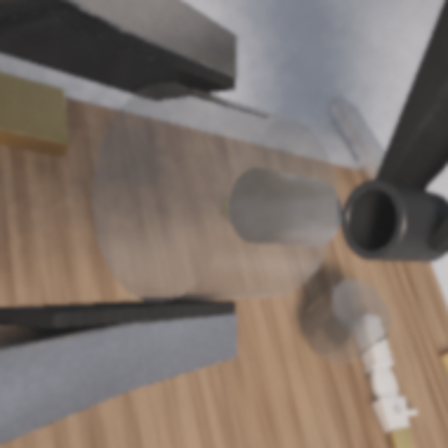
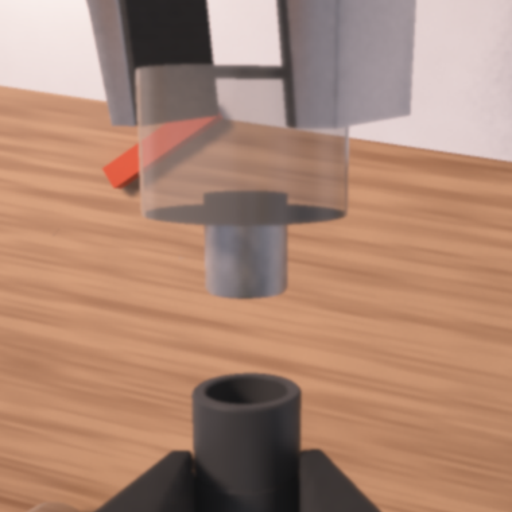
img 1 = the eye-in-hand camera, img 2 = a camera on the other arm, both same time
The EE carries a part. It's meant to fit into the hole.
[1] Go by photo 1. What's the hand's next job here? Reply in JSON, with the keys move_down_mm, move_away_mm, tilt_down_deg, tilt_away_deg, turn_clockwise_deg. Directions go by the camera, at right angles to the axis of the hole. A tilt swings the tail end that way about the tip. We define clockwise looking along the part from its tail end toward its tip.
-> {"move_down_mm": 0.0, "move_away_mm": -0.2, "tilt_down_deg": 0, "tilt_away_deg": 0, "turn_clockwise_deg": 0}

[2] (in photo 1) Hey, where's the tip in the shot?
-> (317, 213)

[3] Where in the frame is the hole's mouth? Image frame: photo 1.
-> (371, 220)

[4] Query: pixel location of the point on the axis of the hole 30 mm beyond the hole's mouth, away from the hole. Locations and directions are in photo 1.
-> (266, 206)

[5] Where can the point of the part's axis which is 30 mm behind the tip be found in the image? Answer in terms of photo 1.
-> (179, 196)

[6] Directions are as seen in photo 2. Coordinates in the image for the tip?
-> (246, 290)

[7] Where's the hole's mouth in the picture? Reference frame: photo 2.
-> (246, 389)

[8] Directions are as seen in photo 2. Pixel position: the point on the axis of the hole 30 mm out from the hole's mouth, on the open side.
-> (245, 208)

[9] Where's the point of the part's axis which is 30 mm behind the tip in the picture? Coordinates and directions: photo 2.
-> (244, 99)

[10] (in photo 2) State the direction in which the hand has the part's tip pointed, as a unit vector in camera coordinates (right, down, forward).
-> [-0.01, 0.98, 0.20]

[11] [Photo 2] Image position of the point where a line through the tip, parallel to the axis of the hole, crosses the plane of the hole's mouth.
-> (247, 389)

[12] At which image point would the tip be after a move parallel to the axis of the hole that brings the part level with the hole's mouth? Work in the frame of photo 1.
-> (370, 220)
